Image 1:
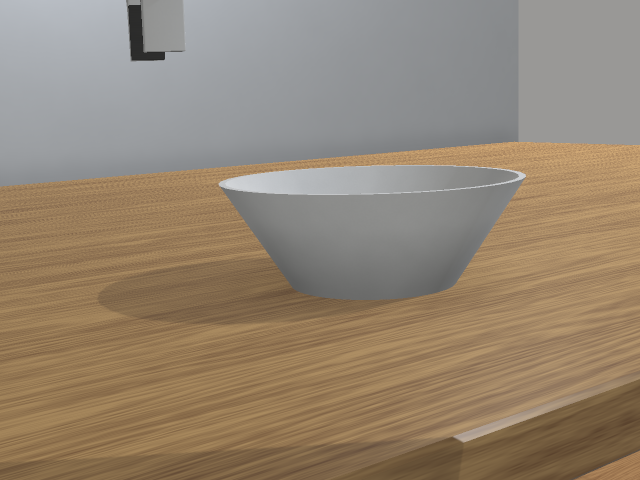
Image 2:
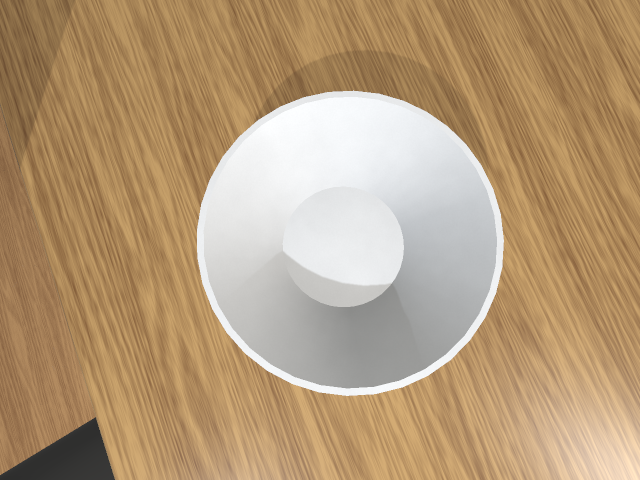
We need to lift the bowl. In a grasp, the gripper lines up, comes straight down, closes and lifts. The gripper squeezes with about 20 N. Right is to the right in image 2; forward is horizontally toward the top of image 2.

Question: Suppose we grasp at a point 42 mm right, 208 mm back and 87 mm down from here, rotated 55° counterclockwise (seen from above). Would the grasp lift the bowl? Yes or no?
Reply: No
